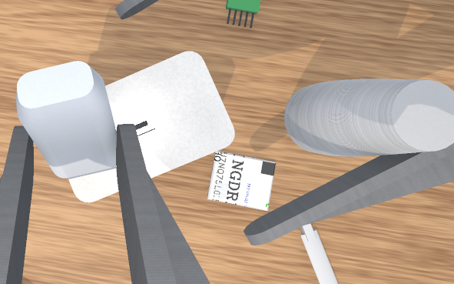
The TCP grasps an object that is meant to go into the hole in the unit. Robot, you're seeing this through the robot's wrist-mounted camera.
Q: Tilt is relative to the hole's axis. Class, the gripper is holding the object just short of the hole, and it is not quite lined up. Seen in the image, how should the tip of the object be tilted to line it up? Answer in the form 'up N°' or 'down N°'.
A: up 26°
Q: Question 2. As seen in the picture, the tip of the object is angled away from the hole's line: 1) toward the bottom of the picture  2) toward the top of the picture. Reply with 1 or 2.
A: 1
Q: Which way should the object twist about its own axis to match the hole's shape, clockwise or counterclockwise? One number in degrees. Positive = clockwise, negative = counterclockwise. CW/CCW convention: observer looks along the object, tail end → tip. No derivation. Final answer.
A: -9
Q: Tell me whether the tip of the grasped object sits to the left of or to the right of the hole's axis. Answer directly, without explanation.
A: left
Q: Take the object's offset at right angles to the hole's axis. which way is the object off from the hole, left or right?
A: left
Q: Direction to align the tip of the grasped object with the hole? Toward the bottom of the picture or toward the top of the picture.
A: up
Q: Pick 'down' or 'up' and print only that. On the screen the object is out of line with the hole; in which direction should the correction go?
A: up
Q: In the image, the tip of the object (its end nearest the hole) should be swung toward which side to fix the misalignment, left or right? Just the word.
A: left
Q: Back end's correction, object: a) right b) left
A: a
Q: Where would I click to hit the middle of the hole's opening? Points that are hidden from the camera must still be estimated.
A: (129, 130)
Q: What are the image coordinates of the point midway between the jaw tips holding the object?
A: (74, 141)
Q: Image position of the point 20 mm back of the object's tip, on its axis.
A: (78, 139)
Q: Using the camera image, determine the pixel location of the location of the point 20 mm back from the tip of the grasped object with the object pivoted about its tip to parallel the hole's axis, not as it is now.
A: (80, 176)
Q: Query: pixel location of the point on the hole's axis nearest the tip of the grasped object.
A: (128, 131)
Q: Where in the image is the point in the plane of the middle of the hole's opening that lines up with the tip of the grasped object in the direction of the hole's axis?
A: (94, 163)
